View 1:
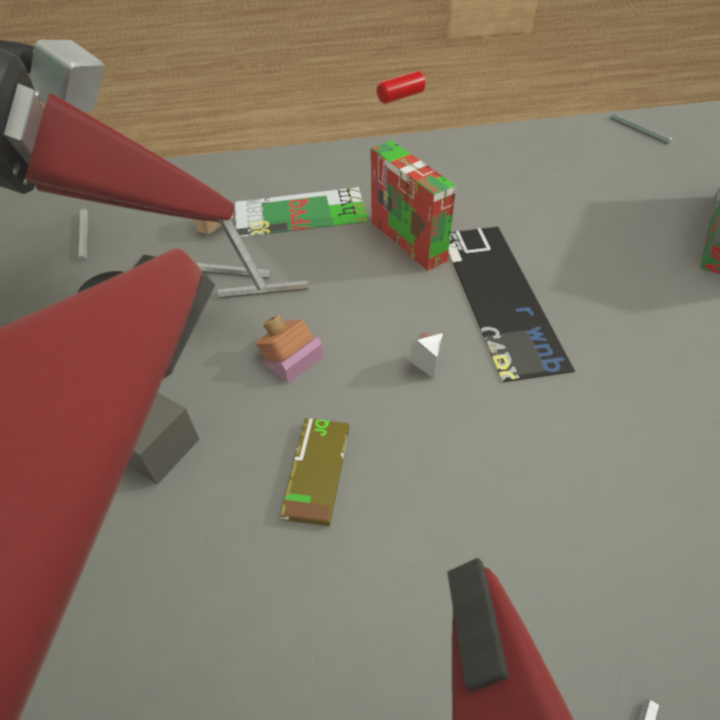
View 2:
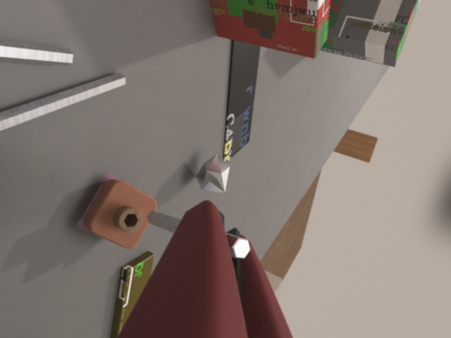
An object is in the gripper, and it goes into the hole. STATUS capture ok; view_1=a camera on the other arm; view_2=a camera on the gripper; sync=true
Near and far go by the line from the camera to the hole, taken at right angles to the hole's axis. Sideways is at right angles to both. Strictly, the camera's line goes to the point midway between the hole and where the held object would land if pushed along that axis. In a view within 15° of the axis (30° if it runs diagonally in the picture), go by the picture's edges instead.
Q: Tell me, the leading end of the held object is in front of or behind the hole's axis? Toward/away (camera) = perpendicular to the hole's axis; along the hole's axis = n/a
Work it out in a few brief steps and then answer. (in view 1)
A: View 1: tip at x=262, y=288, hole at x=270, y=319
View 2: tip at x=153, y=217, hole at x=131, y=220
Let g be the gap along the axis, d the offset away from view 1's camera, and s the offset to the right in view 1
s ≈ 4.5 mm
In view 1 it looks 16.4 mm out along the axis: 0.98 g + 0.2 d = 16.4
In view 2 it looks 6.7 mm out along the axis: 0.37 g - 0.84 d + 0.39 s = 6.7
Solving: g = 16.5 mm, d = 1.4 mm
Final answer: Behind
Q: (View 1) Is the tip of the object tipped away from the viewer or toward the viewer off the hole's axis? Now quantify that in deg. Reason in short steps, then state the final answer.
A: If it were straight, the object would be seen about 81° from end-on
It's seen about 82° from end-on
Its back end leans 82 - 81 = 1° away from the viewer, so its tip points toward the viewer
Final answer: Toward, 1 degree
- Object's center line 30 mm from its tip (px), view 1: x=234, y=237
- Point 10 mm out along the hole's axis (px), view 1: x=261, y=303
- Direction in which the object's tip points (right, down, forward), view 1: [0.44, 0.84, 0.32]
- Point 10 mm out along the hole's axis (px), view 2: x=139, y=224
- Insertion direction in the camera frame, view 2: [-0.55, -0.04, 0.84]
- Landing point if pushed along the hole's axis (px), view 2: x=137, y=210
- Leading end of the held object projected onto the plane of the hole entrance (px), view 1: x=277, y=315
